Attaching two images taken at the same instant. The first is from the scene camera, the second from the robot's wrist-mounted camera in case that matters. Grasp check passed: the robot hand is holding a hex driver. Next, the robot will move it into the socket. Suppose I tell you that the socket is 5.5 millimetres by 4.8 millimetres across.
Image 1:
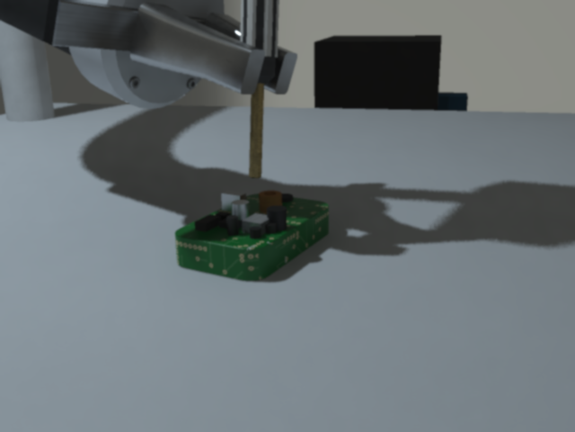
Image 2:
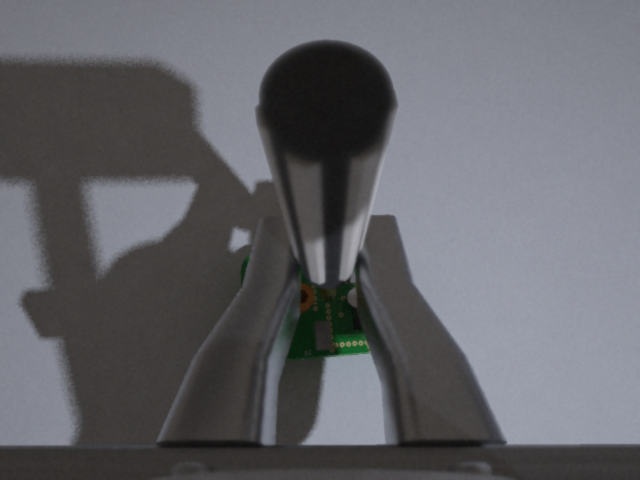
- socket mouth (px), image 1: [270, 193]
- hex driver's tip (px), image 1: [255, 177]
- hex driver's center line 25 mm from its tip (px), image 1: [256, 113]
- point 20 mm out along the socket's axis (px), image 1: [268, 145]
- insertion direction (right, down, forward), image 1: [0.02, 0.95, 0.31]
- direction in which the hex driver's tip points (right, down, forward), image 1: [-0.04, 0.98, 0.21]
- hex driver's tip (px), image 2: [328, 294]
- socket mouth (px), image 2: [300, 296]
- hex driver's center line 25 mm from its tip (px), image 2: [328, 276]
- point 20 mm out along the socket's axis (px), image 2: [304, 283]
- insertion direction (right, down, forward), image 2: [-0.10, 0.33, 0.94]
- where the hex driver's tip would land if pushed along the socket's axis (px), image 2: [325, 299]
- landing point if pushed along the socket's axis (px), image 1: [255, 198]

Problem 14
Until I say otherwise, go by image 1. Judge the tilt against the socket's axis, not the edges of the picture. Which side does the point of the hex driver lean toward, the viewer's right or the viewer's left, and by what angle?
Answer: The viewer's left, 3°

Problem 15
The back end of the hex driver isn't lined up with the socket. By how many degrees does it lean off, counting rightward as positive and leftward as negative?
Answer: +3°

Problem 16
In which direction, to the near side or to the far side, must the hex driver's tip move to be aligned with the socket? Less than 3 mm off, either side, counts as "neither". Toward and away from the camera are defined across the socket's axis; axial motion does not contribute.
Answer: far side

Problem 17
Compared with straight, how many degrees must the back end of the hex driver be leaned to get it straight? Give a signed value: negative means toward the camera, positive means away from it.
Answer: -6°

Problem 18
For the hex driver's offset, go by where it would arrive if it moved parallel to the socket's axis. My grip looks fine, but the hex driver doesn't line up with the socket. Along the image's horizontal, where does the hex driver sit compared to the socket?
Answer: To the left of it.

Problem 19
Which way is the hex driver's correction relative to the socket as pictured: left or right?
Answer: Right

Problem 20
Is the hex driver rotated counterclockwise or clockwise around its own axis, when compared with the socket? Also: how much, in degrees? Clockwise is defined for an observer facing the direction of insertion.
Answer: clockwise, 5°
